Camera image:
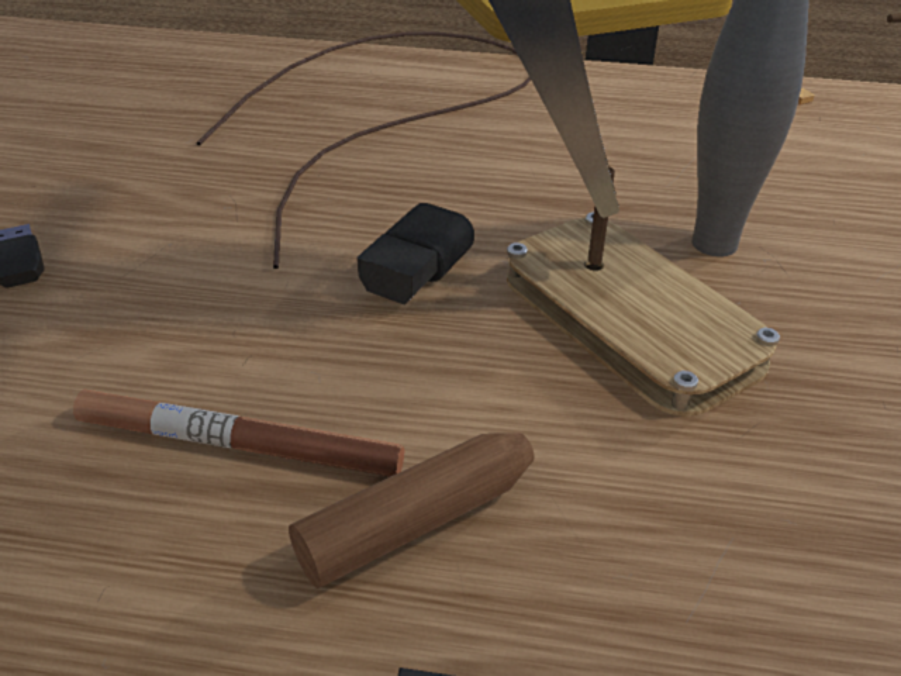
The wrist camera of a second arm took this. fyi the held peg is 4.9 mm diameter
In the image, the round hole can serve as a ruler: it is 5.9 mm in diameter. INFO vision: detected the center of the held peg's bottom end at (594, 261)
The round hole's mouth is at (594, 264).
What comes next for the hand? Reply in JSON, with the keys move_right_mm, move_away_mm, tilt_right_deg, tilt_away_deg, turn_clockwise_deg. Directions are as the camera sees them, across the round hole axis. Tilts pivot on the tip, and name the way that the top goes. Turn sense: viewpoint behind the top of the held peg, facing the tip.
{"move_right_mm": -0.1, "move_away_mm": 0.0, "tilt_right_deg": 0, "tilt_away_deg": 0, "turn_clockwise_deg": 0}
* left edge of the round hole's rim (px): (585, 263)
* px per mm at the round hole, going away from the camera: 1.7
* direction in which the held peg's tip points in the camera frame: [-0.01, 0.77, 0.64]
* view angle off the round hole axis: 55 degrees
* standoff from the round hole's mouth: 1.2 mm
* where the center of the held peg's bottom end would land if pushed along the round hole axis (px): (594, 264)
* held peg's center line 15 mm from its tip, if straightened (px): (599, 224)
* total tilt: 0 degrees
